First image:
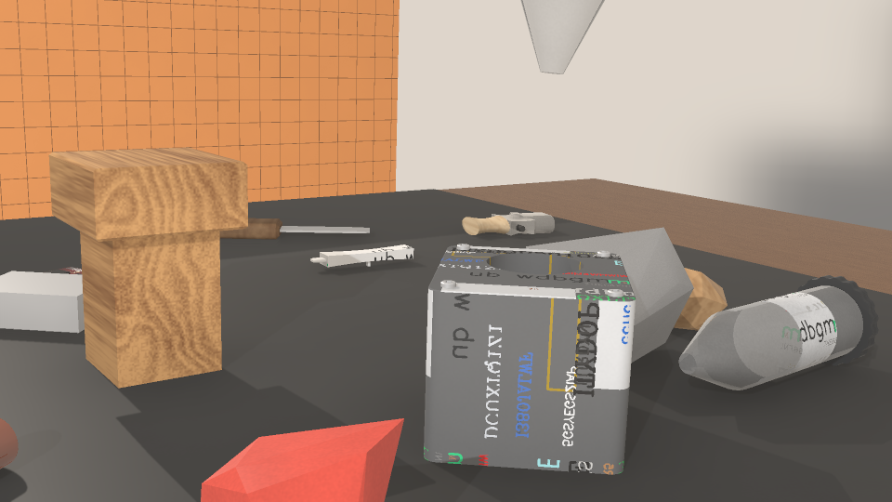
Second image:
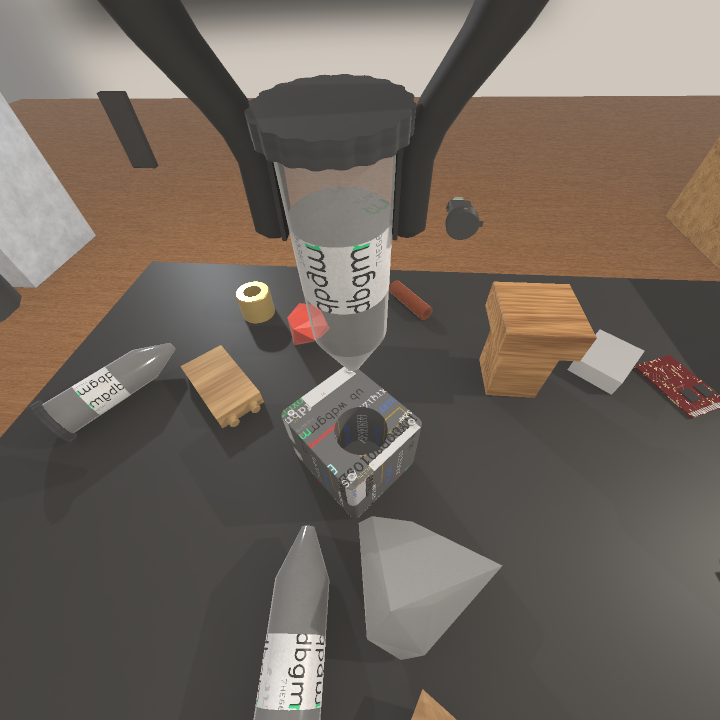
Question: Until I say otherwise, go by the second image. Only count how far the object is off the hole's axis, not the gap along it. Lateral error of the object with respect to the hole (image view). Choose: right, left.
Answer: Left
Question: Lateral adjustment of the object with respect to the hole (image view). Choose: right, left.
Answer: Right
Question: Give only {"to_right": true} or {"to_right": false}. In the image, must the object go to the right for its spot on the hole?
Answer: {"to_right": true}
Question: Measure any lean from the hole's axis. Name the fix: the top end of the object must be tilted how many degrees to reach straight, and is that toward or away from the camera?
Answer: 5.7 degrees away from the camera
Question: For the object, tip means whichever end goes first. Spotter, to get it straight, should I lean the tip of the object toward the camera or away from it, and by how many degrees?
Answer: Toward the camera, 5.7°
